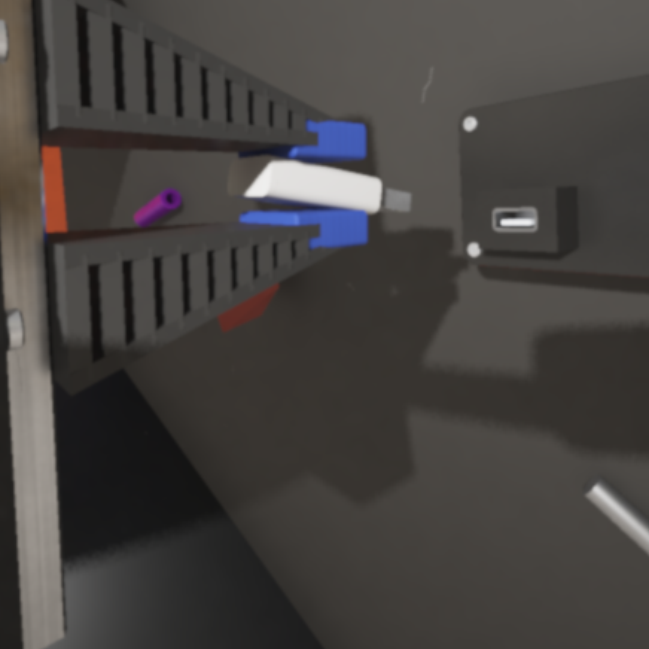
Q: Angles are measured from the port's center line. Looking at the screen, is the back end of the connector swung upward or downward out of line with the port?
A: upward
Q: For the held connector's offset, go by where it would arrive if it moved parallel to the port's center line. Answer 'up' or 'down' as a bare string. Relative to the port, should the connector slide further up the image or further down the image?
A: down
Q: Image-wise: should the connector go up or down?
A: Down
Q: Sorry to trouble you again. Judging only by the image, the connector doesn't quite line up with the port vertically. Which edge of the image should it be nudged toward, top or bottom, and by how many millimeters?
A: Bottom, 6.7 mm
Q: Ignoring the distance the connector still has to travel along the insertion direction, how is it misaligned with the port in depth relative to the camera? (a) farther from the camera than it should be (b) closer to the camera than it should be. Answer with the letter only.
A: a
